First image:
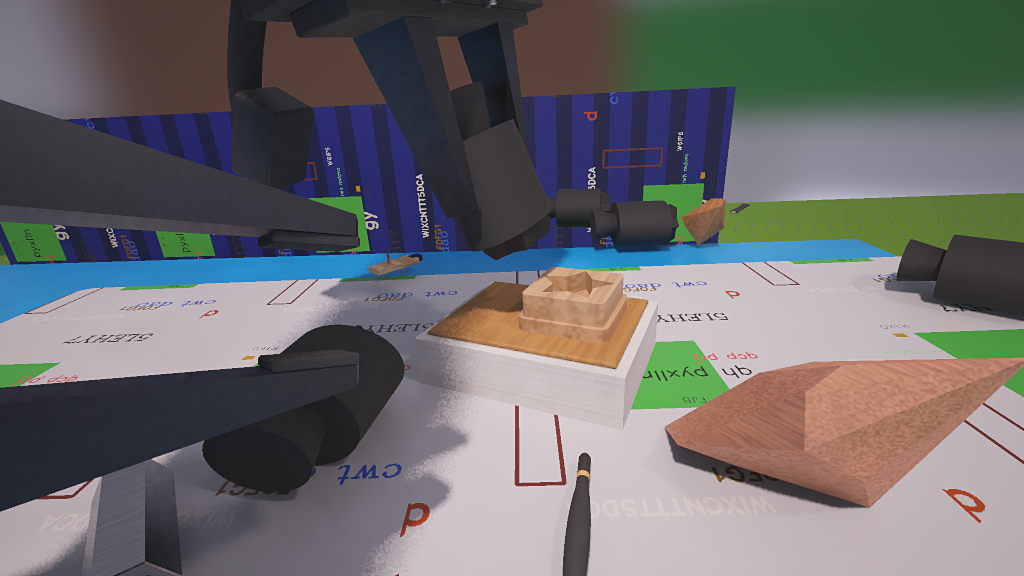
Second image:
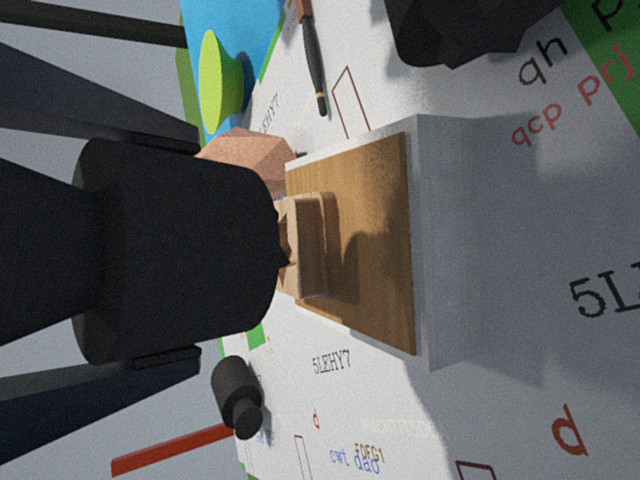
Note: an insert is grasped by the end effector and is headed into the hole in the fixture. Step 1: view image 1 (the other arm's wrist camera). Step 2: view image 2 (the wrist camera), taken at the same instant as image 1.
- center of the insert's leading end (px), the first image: (520, 245)
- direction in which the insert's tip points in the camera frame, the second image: [0.64, 0.01, 0.77]
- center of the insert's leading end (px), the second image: (262, 248)
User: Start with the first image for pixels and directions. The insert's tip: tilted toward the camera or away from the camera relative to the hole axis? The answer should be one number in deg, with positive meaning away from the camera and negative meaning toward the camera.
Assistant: -2
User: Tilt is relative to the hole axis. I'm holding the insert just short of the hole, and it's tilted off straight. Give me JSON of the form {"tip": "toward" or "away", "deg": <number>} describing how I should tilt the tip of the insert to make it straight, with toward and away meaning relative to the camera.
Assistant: {"tip": "away", "deg": 2}
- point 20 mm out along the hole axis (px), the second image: (227, 253)
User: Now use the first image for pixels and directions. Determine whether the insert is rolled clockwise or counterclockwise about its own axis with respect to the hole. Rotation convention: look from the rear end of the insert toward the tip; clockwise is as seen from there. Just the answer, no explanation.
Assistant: counterclockwise
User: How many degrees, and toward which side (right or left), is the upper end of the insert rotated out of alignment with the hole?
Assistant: 22° to the left
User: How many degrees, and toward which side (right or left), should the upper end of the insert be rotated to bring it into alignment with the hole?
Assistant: 22° to the right
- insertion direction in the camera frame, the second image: [0.88, -0.09, 0.47]
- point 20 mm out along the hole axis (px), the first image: (574, 236)
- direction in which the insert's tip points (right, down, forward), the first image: [0.42, 0.87, 0.28]
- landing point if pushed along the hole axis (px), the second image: (305, 243)
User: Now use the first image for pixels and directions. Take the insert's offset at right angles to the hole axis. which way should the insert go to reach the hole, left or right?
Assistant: right
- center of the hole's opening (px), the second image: (279, 247)
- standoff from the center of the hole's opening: 15 mm
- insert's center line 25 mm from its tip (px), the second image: (187, 249)
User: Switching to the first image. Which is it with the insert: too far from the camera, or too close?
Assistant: Too far from the camera, 6 mm.
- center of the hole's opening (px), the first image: (574, 283)
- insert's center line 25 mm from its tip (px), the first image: (494, 191)
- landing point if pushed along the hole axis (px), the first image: (521, 279)
